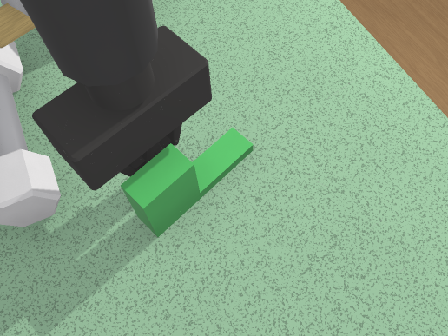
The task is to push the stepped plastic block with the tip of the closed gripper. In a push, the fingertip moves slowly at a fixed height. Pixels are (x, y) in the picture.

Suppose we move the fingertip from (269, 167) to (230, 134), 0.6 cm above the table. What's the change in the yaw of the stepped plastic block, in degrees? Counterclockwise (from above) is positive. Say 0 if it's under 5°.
23
